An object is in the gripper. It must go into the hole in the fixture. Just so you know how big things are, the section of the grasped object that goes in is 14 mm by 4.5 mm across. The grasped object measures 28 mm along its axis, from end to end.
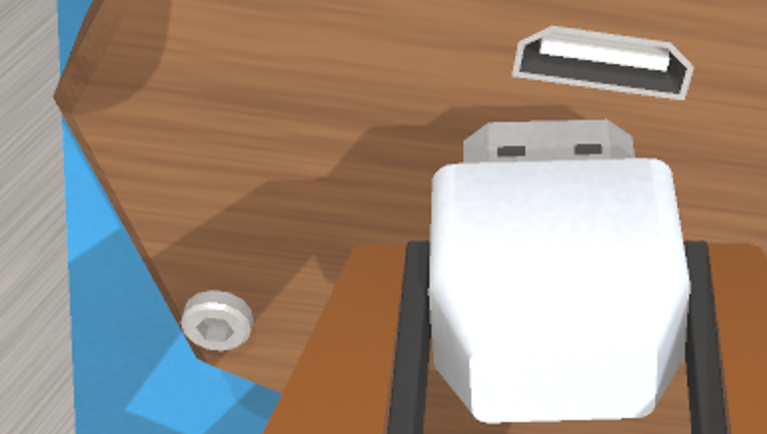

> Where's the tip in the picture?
[547, 141]
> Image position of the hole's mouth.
[605, 61]
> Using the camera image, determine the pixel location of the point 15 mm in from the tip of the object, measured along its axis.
[555, 259]
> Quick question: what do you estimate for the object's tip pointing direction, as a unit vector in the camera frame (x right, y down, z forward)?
[-0.04, -0.62, 0.78]
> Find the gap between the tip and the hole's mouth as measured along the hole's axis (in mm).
8.0
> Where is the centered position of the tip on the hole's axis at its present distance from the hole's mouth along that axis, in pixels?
[607, 119]
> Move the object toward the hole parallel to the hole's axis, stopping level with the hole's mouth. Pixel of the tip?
[548, 82]
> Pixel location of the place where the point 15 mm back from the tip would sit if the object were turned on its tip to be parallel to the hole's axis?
[547, 266]
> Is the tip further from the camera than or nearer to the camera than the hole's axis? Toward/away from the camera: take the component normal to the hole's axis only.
Further
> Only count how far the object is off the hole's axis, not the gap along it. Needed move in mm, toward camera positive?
2.2 mm
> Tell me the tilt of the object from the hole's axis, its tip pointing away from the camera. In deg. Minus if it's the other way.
+3
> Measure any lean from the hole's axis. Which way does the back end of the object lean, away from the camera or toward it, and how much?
Toward the camera, 3 degrees.
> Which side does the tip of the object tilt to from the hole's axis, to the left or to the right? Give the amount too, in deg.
3 degrees left
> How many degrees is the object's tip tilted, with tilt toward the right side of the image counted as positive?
-3°
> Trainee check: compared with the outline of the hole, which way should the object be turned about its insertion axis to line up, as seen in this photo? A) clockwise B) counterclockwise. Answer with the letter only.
A
